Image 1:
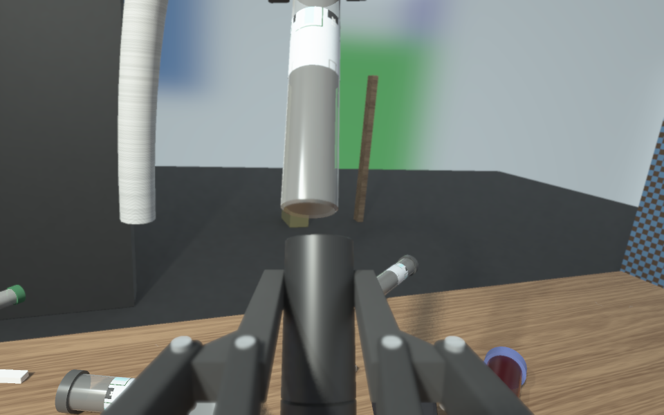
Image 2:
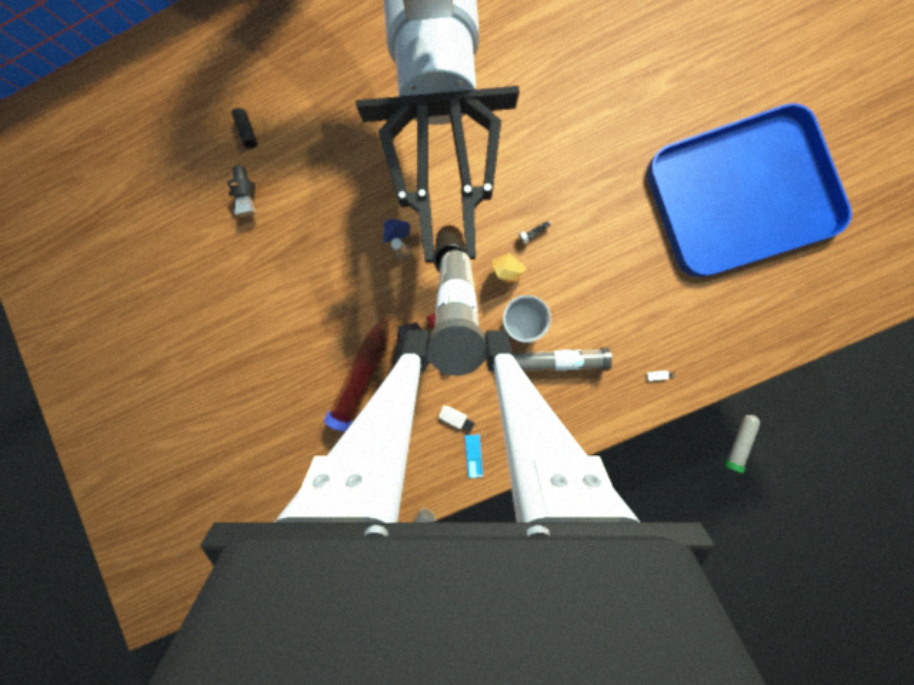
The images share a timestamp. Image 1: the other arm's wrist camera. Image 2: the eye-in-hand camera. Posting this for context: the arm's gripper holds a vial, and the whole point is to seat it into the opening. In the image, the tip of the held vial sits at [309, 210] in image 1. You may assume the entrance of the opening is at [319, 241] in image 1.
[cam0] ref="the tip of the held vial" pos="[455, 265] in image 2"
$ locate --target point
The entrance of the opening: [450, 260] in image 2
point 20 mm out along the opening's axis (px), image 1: [319, 189]
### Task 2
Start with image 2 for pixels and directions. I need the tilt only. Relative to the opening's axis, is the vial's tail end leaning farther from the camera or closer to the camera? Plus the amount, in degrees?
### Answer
farther, 2°
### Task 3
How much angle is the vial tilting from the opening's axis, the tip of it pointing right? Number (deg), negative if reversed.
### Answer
1
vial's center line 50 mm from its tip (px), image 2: [456, 293]
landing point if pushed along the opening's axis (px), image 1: [309, 241]
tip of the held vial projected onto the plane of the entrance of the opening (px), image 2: [455, 260]
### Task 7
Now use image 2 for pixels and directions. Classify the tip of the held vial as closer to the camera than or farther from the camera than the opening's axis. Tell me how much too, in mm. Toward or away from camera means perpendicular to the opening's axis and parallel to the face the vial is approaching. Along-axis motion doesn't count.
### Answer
0 mm
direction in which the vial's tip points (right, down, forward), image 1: [-0.02, 0.95, -0.31]
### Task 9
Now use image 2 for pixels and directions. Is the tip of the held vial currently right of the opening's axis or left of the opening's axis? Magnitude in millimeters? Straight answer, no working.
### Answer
right, 4 mm
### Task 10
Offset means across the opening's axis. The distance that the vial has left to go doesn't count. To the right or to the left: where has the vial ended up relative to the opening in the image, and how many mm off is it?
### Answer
To the right, 4 mm
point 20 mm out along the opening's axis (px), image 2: [450, 269]
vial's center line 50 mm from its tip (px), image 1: [313, 94]
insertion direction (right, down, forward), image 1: [0.00, 0.96, -0.29]
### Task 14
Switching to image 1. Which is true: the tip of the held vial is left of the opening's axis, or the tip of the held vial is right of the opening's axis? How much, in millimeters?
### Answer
left, 4 mm
